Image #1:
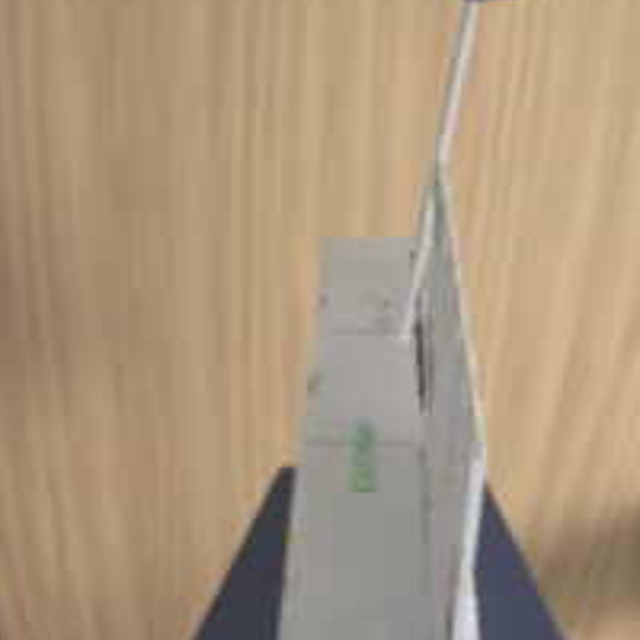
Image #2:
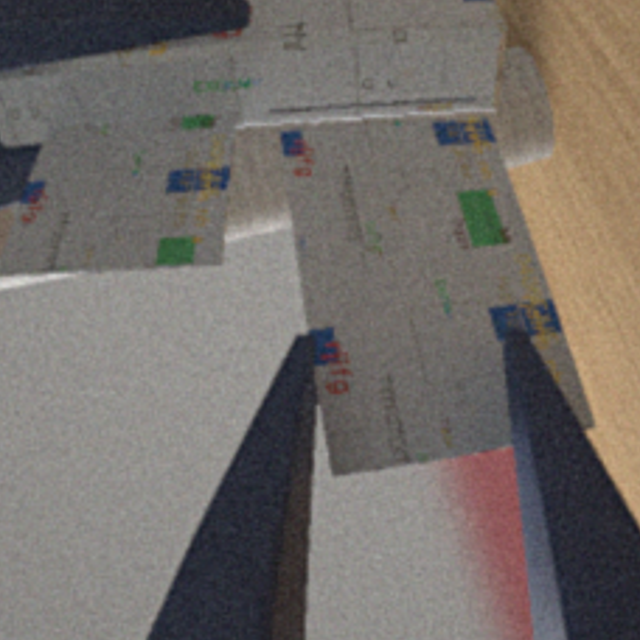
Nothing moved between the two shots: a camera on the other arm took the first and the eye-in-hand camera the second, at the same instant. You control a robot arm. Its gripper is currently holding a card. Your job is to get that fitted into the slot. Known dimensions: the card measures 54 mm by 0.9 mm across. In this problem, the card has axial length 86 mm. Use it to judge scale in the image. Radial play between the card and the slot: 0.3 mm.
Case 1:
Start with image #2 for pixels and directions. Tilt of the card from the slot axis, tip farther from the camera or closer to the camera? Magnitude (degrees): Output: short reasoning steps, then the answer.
Tip at [386, 121]
50 mm back along its center line: [430, 294]
If it were straight, that would be at [408, 274]
The difference has a component of 26.4 px farther from the camera
At about 2.94 px/mm, that's 26.4 / 2.94 = 9.0 mm
Its tail end leans asin(9.0 / 50) = 10° that way, so its tip points closer to the camera
=> Closer, 10°

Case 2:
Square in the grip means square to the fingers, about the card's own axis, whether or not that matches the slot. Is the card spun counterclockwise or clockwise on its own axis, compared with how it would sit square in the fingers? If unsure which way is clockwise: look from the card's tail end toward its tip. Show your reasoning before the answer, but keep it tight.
Across its tip, its midline runs from [284, 128] to [481, 116]
Square in the fingers, that would run from [286, 139] to [483, 105]
So it's rolled about 10° clockwise
=> Clockwise

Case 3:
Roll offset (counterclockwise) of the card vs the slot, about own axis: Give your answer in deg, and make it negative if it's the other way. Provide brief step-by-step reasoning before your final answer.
Across its tip, its midline runs from [284, 128] to [481, 116]
Matched to the slot, that would run from [285, 135] to [483, 109]
So it's rolled about 6° clockwise
=> -6

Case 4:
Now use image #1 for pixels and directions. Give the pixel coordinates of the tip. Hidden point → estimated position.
[413, 274]

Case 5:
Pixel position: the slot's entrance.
[417, 318]

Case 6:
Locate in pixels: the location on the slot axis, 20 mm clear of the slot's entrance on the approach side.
[420, 229]

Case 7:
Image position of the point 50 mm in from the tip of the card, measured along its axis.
[466, 19]

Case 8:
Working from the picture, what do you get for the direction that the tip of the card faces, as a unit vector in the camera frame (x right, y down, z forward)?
[-0.17, 0.87, 0.45]

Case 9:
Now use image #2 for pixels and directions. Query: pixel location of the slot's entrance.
[374, 104]

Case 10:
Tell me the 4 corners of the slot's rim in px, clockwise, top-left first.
[273, 109], [472, 97], [472, 101], [274, 113]

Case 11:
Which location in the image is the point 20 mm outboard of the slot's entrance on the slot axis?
[380, 154]

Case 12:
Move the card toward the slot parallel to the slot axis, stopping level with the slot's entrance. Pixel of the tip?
[383, 101]

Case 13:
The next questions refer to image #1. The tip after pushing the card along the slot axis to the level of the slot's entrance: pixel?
[412, 311]

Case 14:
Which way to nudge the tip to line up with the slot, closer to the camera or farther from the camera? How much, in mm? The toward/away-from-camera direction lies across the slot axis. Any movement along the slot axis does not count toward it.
Closer, 2.4 mm

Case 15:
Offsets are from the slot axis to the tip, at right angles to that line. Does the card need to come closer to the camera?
Yes.

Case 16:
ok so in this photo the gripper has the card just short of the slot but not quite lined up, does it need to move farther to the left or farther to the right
farther to the right

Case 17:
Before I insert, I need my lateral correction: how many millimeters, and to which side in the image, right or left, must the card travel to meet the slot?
1.1 mm, right
